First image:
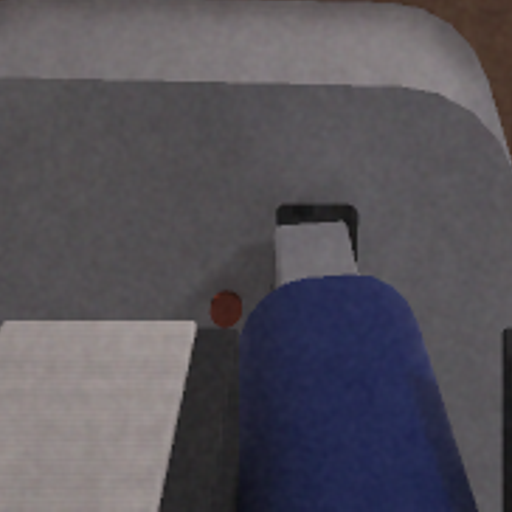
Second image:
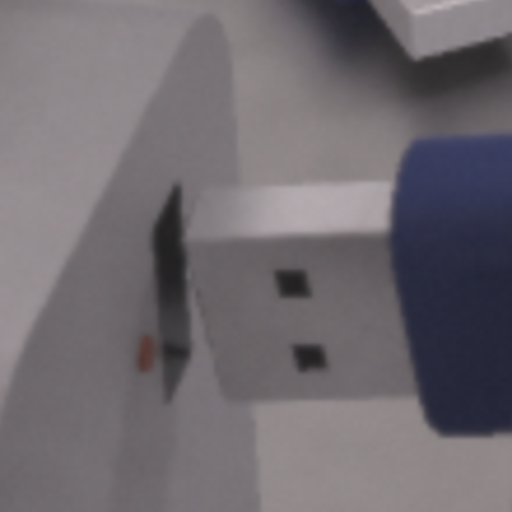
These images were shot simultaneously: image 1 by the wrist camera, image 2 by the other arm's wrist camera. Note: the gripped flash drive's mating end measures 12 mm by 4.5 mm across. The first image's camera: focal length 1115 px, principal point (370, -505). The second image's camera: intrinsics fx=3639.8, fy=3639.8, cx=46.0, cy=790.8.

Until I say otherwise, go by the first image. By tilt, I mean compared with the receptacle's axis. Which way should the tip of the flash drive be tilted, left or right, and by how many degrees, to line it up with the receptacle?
Right, 5 degrees
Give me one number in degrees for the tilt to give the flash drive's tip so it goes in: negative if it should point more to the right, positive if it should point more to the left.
-5°
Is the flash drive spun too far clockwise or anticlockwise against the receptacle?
anticlockwise
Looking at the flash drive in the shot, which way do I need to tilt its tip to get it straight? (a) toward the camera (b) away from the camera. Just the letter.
a
